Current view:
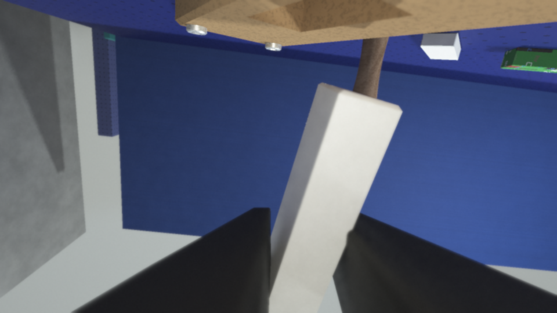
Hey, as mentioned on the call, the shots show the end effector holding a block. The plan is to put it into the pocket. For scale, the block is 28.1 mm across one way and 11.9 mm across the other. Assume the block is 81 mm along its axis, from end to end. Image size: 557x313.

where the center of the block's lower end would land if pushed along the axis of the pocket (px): (365, 22)
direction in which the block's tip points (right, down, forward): [0.27, -0.91, -0.31]
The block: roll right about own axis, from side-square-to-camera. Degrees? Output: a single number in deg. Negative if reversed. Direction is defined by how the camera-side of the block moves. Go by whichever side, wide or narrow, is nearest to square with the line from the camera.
15
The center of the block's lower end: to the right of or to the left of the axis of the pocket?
right
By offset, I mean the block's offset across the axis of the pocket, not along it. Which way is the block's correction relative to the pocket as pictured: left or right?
Left
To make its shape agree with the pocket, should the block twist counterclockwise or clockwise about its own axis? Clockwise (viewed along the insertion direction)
clockwise
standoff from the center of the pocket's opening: 14.4 mm
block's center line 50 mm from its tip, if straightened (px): (317, 276)
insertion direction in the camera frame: [0.12, -0.96, -0.26]
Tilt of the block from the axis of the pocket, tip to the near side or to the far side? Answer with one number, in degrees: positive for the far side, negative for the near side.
-2
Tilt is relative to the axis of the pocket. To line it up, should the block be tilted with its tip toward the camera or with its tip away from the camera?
Tilt it 2° with its tip away from the camera.
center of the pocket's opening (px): (317, 16)
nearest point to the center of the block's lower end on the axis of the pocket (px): (307, 86)
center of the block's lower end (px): (352, 91)
